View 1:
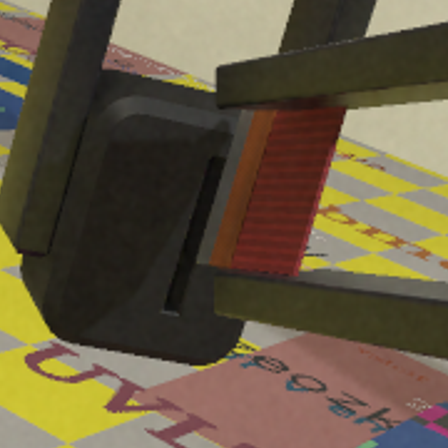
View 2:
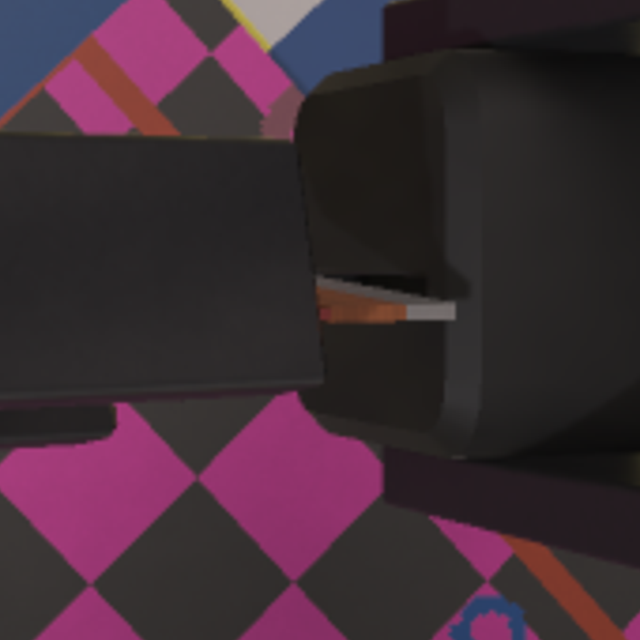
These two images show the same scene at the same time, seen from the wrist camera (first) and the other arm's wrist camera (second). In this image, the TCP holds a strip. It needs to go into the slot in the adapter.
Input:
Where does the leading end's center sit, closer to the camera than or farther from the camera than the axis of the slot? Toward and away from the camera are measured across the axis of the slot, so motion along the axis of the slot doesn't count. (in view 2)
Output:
Closer

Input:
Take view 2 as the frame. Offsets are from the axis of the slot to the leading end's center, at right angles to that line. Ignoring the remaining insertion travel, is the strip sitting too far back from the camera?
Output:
No.

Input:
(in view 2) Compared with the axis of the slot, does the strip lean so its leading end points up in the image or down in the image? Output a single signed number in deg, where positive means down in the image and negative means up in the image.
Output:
-1

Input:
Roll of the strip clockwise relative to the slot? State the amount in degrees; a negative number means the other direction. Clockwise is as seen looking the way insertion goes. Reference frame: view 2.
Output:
7

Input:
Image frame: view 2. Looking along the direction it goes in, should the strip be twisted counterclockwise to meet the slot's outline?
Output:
Yes.

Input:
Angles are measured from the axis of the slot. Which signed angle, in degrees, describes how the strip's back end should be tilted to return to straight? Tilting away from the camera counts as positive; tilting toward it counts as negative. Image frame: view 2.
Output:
+18°

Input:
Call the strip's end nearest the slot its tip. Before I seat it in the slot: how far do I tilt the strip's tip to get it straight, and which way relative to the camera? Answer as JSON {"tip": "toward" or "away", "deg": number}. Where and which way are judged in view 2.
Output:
{"tip": "toward", "deg": 18}

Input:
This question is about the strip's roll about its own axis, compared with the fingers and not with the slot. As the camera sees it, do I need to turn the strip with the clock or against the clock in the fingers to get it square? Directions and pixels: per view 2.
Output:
against

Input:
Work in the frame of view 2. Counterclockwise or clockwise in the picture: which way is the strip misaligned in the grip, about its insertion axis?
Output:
clockwise
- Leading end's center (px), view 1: (222, 186)
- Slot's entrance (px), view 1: (194, 236)
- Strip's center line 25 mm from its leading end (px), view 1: (316, 186)
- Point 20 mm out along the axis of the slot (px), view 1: (247, 295)
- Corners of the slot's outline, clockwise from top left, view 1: (211, 157), (227, 160), (178, 314), (163, 311)
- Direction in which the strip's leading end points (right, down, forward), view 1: [-0.29, -0.02, 0.96]
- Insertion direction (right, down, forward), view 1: [-0.21, -0.32, 0.92]
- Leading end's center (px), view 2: (359, 291)
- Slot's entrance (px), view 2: (367, 290)
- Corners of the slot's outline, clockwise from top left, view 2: (317, 273), (424, 276), (424, 308), (317, 302)
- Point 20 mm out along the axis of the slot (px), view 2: (88, 291)
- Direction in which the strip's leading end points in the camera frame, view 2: [0.81, -0.01, 0.59]
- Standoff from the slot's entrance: 0.0037 m
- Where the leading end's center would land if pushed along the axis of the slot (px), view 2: (410, 291)
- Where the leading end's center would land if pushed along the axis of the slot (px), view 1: (213, 177)

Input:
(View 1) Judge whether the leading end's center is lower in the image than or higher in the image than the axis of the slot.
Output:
Higher

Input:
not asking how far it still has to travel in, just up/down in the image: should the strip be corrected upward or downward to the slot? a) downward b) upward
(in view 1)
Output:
a
